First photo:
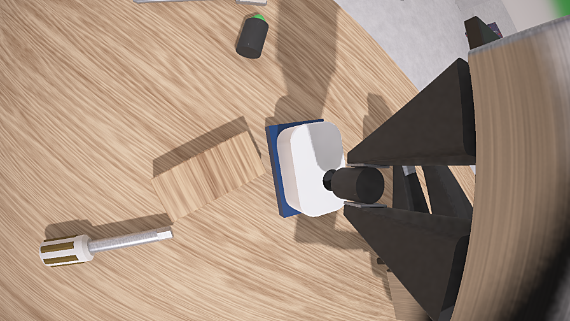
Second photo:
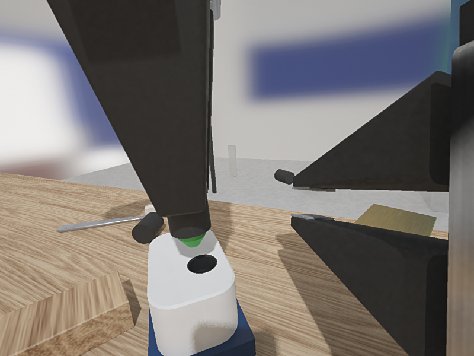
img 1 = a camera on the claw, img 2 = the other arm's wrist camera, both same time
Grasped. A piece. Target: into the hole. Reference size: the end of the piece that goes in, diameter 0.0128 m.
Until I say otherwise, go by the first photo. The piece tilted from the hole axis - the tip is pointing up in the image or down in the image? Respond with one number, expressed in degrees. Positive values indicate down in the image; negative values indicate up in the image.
+3
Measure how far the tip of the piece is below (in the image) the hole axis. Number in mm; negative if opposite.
+0.8
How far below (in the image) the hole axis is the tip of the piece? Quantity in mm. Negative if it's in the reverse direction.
+0.8
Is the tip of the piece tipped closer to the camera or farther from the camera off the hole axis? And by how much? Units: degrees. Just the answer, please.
farther, 3°
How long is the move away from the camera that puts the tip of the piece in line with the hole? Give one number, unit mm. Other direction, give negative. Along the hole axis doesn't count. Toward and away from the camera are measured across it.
+2.8
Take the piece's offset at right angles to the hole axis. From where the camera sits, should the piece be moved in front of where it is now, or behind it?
behind
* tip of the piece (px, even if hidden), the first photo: (337, 182)
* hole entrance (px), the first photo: (332, 180)
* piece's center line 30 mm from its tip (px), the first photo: (366, 185)
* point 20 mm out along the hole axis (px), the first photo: (349, 183)
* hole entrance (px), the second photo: (202, 263)
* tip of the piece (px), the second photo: (193, 244)
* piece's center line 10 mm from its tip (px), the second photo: (190, 224)
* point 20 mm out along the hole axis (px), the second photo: (198, 226)
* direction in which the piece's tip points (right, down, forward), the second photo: [0.11, 0.97, 0.24]
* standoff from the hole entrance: 11.1 mm
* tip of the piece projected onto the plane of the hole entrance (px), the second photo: (196, 264)
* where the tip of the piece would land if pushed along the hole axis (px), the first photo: (328, 180)
